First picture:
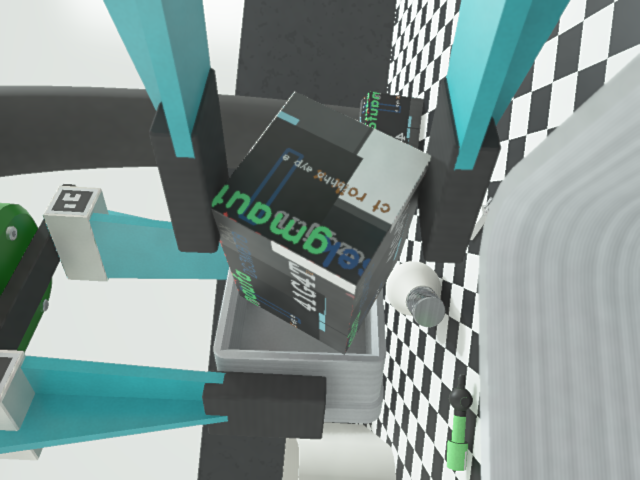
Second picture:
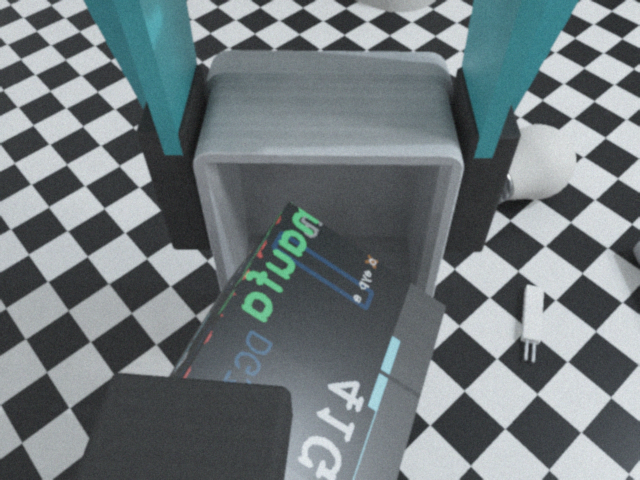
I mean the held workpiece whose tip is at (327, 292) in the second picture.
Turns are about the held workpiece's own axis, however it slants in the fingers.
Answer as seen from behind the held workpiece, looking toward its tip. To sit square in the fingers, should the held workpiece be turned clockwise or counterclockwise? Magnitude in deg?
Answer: Counterclockwise, 28°
